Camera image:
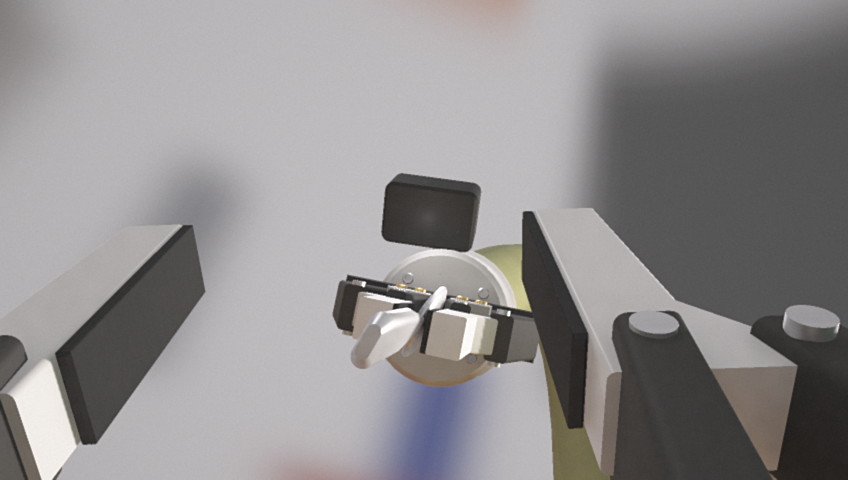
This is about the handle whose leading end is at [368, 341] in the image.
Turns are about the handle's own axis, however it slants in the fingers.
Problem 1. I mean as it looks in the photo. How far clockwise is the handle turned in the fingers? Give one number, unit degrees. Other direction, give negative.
19

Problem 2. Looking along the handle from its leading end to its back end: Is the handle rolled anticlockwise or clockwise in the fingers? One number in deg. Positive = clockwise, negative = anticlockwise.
19

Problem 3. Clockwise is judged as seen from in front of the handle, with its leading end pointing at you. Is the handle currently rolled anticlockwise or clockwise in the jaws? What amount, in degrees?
19 degrees clockwise
